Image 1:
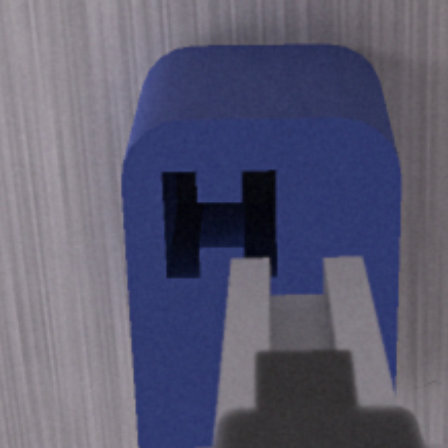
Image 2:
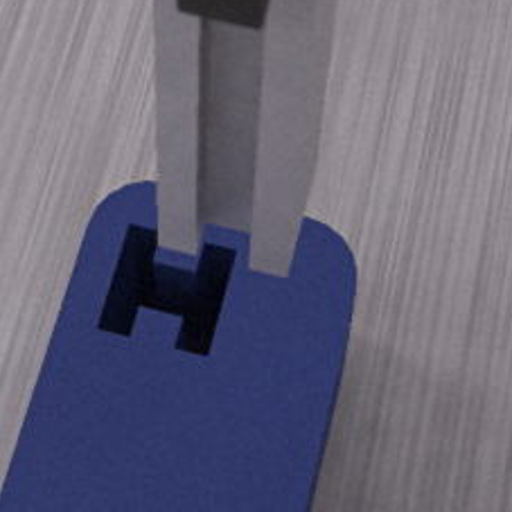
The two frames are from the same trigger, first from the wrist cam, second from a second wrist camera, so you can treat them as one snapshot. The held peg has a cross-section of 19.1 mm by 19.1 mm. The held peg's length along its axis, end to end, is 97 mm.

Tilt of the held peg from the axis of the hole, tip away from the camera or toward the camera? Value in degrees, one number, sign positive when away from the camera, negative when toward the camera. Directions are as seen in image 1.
8
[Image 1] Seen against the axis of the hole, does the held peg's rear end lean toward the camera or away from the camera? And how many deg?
8 deg toward
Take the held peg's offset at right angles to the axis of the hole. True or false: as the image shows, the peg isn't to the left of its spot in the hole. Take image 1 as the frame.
True
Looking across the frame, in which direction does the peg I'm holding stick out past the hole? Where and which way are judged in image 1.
To the right.
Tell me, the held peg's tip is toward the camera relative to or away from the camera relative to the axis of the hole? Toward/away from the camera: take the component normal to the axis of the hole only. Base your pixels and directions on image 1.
Toward
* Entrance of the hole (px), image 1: (220,225)
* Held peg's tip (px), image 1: (297,319)
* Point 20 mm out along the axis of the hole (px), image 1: (217,268)
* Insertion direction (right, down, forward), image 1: [-0.01, -0.50, 0.86]
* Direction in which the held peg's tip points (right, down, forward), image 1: [-0.01, -0.38, 0.92]
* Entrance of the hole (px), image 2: (167,288)
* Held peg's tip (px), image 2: (238,208)
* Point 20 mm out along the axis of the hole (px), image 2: (162,246)
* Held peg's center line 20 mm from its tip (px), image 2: (242,136)
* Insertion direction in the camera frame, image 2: [0.01, 0.50, 0.87]
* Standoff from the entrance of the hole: 42.3 mm
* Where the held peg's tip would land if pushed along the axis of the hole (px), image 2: (240,302)
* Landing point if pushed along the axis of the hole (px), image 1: (292,220)
